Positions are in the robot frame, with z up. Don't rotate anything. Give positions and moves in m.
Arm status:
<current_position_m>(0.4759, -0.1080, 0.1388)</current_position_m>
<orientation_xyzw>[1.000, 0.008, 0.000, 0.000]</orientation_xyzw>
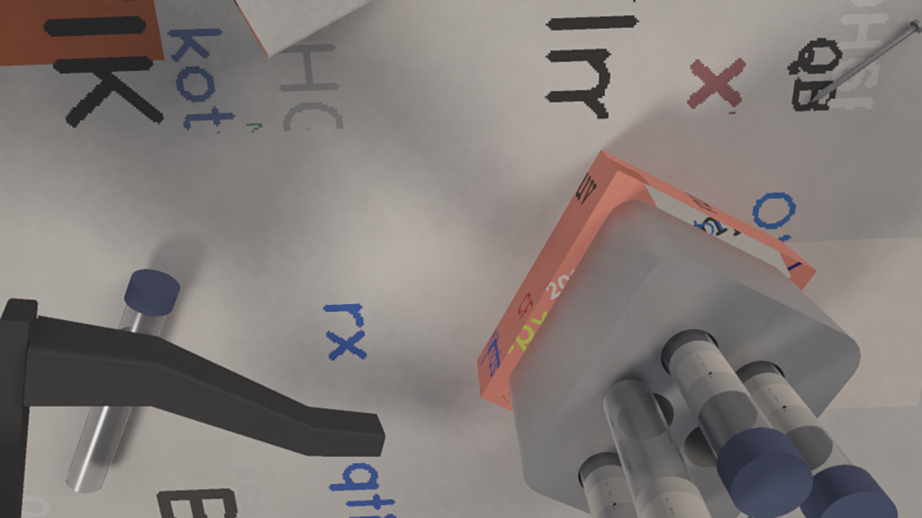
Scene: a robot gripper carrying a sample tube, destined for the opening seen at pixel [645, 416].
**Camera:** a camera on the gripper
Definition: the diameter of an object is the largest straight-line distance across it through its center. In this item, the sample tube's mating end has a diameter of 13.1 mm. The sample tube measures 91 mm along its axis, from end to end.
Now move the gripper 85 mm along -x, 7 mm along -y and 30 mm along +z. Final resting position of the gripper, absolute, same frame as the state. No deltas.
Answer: (0.3909, -0.1150, 0.1688)
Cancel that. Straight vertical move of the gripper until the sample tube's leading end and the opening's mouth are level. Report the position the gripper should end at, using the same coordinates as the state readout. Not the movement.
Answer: (0.4759, -0.1080, 0.1368)
